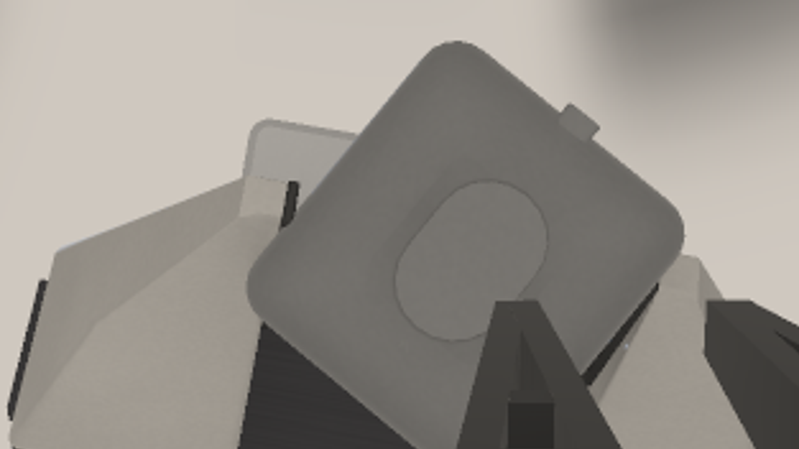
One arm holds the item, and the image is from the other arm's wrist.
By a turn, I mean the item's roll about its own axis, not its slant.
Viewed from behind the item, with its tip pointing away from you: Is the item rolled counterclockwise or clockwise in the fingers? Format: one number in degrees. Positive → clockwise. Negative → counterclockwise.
-29
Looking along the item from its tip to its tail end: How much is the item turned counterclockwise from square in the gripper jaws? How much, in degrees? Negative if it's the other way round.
-29
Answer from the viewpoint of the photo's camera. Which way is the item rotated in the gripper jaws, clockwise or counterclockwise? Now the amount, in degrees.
Clockwise, 29°
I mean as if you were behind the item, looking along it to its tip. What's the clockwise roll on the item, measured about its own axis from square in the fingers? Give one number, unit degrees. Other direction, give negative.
-29
